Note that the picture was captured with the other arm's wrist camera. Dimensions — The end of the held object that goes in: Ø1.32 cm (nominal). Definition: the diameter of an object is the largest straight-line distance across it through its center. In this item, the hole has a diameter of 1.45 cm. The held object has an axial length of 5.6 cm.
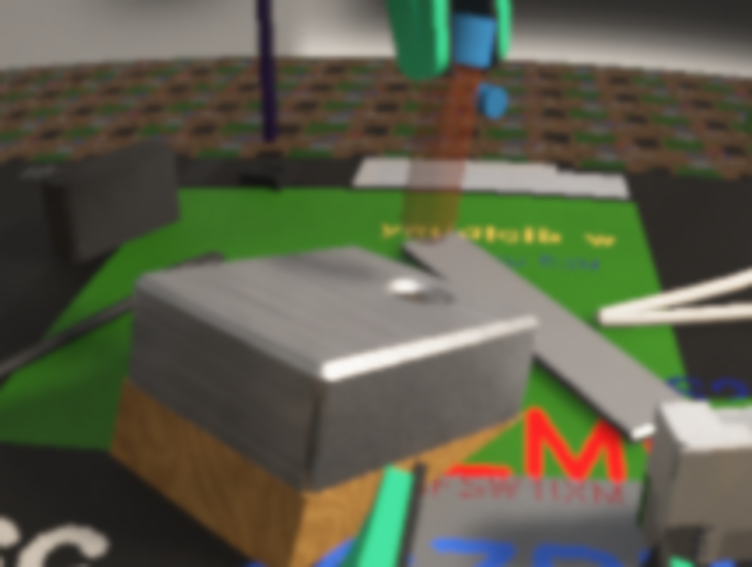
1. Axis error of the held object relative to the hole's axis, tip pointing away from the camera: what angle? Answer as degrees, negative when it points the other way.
0

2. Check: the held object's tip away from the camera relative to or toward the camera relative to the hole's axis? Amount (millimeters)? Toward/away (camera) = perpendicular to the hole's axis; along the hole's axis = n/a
Can't tell exactly from this view: somewhere between 1.0 mm away and 15.0 mm away. I'd look again from closer, or from another side.

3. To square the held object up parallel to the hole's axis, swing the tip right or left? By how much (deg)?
0°
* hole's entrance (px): [420, 292]
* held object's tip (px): [424, 243]
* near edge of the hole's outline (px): [418, 301]
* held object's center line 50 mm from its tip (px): [458, 38]
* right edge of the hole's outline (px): [449, 297]
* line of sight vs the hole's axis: 74°
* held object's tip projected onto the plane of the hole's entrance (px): [416, 287]
